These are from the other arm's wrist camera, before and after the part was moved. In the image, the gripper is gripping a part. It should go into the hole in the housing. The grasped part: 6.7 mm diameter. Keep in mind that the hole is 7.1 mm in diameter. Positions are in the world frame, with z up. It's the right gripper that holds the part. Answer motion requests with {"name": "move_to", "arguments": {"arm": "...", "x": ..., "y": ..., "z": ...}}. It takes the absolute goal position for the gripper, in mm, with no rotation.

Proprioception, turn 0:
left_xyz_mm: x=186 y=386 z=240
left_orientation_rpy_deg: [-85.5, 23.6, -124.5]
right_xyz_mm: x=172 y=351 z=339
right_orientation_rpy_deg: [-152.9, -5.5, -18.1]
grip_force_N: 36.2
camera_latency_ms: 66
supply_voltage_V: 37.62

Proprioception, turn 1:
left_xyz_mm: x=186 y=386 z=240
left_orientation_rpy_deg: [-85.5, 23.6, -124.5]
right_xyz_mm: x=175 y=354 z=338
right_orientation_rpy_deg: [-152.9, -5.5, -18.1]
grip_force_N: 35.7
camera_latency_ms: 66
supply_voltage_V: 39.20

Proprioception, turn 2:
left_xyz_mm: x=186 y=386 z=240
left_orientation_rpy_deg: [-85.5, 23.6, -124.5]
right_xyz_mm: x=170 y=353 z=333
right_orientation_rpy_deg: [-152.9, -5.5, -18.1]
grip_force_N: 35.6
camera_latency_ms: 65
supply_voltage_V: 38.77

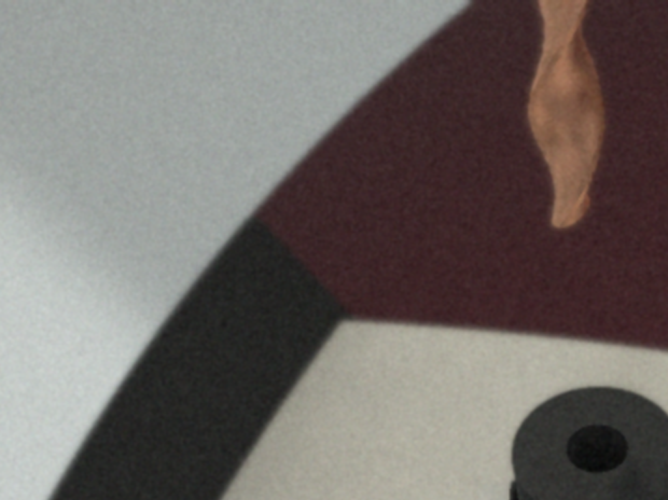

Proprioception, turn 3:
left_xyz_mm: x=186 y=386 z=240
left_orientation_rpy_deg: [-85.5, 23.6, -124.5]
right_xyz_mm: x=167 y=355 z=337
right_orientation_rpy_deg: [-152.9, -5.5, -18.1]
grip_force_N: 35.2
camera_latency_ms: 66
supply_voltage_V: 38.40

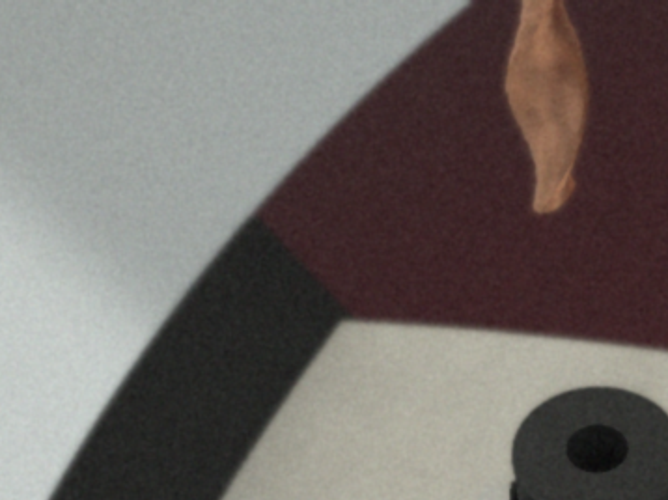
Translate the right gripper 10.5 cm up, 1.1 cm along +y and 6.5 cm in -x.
{"name": "move_to", "arguments": {"arm": "right", "x": 102, "y": 366, "z": 442}}
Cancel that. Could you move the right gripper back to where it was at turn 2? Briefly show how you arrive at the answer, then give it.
Now at x=167 y=355 z=337
Move by x=3 y=-2 z=-4
x: 167 + 3 = 170
y: 355 - 2 = 353
z: 337 - 4 = 333
So: {"name": "move_to", "arguments": {"arm": "right", "x": 170, "y": 353, "z": 333}}
